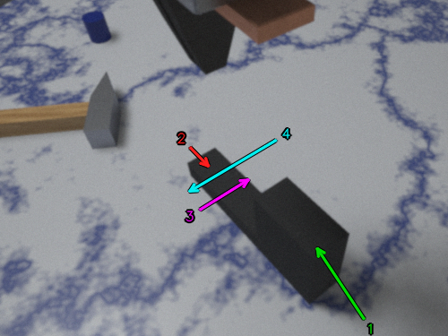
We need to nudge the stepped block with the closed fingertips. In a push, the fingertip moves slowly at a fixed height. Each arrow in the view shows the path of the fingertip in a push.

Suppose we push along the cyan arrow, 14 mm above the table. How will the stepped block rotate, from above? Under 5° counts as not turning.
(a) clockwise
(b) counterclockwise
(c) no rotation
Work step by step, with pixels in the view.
The push goes from (275, 140) to (189, 191).
In the view, it goes mostly left.
The center of mass is at (277, 226). Projected to the push's height, it's at (277, 234).
The push's line passes above the center of mass.
Pushing left, above the center of mass, turns it counterclockwise.
Answer: b
